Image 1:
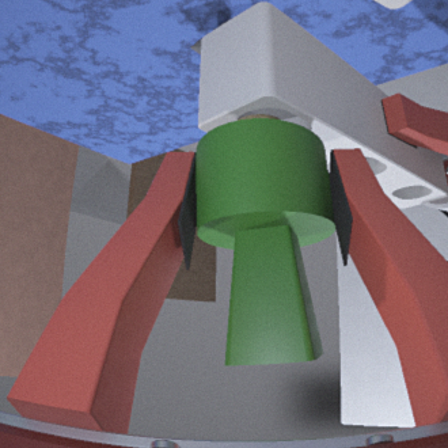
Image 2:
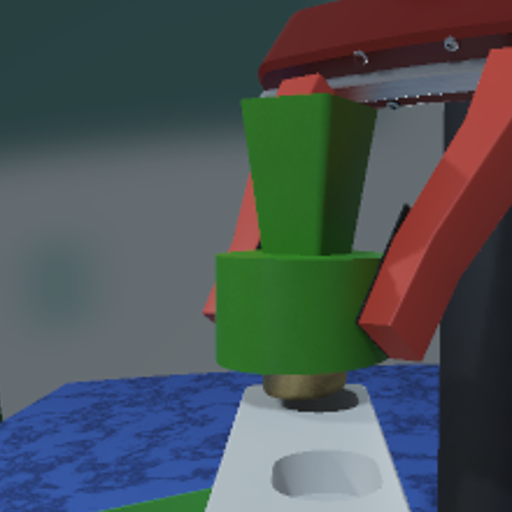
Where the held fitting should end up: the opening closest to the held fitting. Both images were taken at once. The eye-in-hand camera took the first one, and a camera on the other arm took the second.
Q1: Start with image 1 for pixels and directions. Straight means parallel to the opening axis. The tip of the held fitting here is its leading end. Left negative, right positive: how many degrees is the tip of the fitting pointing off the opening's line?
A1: -2°
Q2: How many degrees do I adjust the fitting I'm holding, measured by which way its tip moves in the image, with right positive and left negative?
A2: 2°
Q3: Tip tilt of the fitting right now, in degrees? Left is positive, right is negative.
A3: +2°
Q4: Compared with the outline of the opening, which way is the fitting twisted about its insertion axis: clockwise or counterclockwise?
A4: It's twisted clockwise.
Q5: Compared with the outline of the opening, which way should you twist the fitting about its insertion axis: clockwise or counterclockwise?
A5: Twist it counterclockwise.
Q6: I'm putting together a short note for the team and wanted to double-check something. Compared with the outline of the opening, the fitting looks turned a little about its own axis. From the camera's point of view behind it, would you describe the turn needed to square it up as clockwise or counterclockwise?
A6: Counterclockwise
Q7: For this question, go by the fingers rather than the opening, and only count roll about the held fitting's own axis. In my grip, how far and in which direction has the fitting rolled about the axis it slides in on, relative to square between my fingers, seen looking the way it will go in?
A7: 12° counterclockwise
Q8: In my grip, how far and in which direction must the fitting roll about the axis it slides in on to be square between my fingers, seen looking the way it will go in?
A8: 12° clockwise
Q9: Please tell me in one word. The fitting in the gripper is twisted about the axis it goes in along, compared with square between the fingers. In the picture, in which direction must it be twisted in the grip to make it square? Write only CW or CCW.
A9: CW
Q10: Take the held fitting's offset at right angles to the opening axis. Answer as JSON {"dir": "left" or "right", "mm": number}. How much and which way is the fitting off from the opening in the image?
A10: {"dir": "left", "mm": 5}
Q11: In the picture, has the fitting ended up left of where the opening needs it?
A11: Yes
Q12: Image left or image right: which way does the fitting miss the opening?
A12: Image left
